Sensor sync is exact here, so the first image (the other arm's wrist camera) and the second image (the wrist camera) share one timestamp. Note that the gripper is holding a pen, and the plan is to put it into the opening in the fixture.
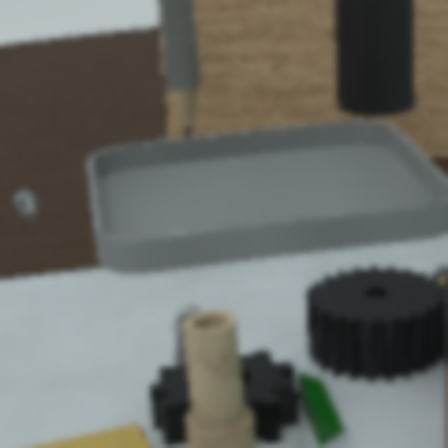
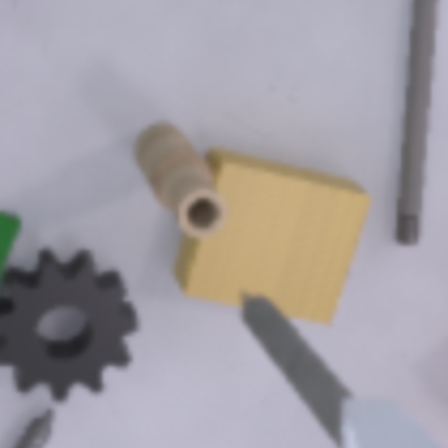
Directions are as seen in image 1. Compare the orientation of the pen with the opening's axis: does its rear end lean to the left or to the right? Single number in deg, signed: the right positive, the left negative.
-1.0

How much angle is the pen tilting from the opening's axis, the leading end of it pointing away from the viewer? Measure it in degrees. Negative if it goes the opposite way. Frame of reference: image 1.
2.9

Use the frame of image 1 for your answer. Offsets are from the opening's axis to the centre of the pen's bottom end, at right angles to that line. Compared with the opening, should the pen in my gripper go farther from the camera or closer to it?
It should go closer to the camera.

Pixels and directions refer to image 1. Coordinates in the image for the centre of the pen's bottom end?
(188, 138)

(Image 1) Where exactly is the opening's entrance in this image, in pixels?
(209, 320)

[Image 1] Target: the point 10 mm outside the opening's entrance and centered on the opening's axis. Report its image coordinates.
(206, 281)

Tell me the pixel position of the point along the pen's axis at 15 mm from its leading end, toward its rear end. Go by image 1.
(182, 73)

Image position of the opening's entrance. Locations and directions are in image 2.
(202, 214)

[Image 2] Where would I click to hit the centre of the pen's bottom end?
(242, 292)

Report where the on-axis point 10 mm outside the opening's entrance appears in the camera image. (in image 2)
(211, 227)

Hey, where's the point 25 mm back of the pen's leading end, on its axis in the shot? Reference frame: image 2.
(276, 335)

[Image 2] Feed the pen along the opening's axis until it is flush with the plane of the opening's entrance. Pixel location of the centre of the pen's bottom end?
(200, 226)

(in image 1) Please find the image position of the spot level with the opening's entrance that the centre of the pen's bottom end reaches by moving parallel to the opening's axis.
(204, 316)
